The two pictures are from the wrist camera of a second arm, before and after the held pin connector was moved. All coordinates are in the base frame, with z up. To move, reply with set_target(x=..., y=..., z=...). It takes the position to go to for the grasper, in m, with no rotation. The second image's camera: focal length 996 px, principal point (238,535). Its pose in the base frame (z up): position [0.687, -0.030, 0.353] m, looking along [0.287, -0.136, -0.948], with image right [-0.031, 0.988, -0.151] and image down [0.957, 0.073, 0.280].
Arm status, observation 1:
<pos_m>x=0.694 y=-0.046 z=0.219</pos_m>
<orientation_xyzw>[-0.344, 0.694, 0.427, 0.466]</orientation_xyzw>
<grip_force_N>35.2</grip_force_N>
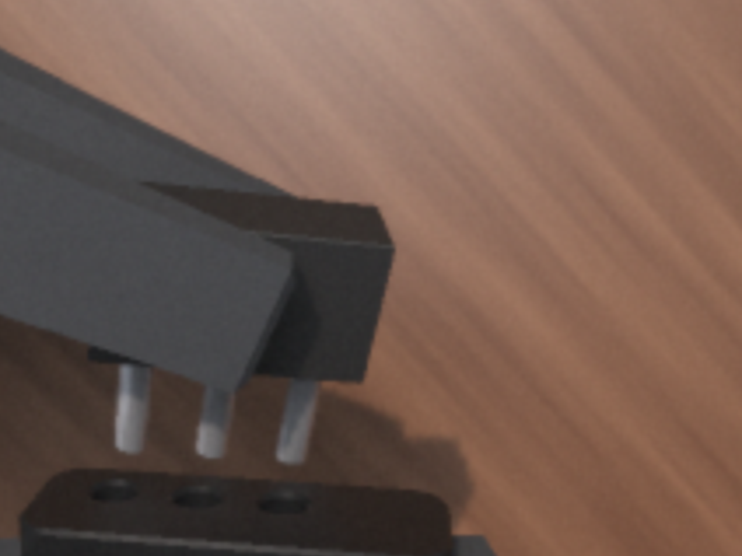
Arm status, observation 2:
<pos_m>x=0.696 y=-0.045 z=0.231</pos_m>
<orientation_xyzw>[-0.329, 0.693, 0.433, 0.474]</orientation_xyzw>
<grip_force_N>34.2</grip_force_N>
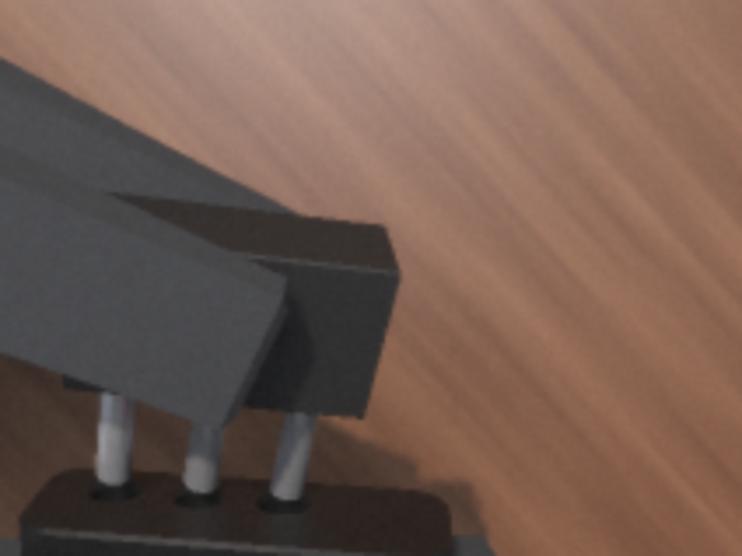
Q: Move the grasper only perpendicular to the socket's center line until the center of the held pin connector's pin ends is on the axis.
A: set_target(x=0.696, y=-0.045, z=0.231)

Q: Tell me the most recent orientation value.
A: [-0.329, 0.693, 0.433, 0.474]
